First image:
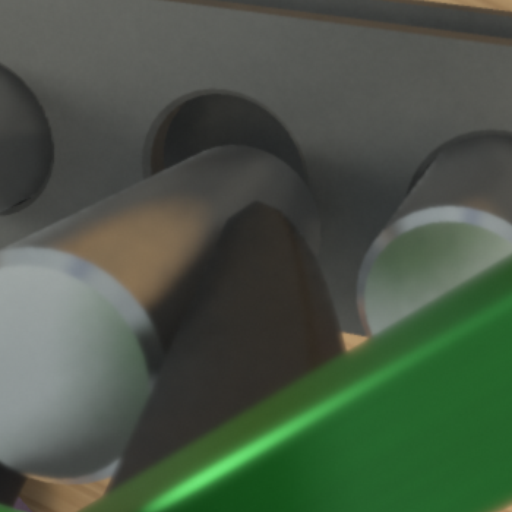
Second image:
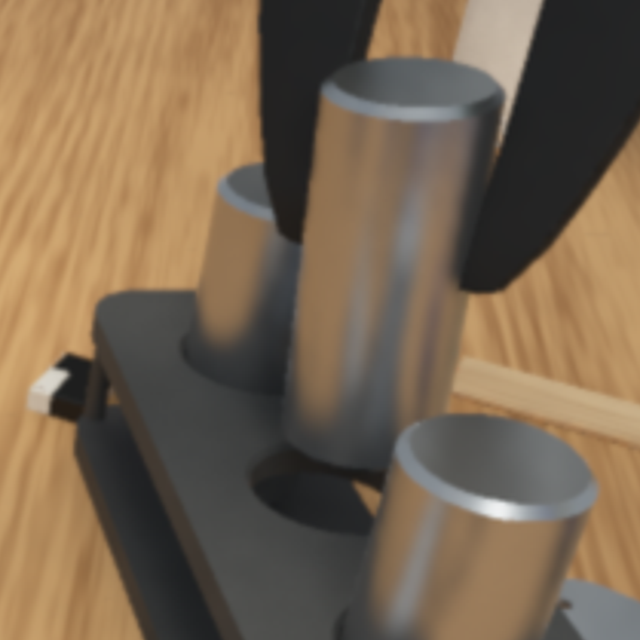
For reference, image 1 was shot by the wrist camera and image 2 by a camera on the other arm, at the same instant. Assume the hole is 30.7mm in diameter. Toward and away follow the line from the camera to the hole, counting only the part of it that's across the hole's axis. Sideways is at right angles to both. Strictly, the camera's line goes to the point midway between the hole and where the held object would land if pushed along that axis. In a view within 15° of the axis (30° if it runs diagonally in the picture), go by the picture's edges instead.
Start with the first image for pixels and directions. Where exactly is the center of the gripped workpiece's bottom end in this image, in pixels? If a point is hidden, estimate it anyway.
[243, 224]

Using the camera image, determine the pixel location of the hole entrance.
[224, 176]

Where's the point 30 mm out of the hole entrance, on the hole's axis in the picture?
[149, 231]

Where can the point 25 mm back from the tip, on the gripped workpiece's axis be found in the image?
[189, 265]

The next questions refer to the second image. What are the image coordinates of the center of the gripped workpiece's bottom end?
[360, 436]

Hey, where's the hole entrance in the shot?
[333, 486]

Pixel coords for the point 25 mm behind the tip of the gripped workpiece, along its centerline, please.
[378, 318]

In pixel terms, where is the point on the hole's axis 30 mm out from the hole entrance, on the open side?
[370, 346]

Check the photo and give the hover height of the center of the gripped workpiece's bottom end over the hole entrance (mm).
6.8 mm

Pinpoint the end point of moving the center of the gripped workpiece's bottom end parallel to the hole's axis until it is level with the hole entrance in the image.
[352, 466]

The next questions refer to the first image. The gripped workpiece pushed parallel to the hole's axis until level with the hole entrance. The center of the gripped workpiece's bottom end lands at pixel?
[257, 212]

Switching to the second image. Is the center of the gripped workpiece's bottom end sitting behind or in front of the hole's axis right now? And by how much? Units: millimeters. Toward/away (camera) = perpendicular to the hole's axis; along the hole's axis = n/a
behind, 8.7 mm

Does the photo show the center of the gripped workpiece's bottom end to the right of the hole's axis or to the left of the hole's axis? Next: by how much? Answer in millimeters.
right, 2.5 mm

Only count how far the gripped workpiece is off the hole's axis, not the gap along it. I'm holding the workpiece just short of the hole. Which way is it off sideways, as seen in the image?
Right.

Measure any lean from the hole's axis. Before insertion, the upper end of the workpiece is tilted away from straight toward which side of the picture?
Left

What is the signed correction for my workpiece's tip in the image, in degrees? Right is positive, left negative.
-6°

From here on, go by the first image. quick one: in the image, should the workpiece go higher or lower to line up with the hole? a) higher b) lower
a

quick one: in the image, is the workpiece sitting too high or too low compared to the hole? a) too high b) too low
b
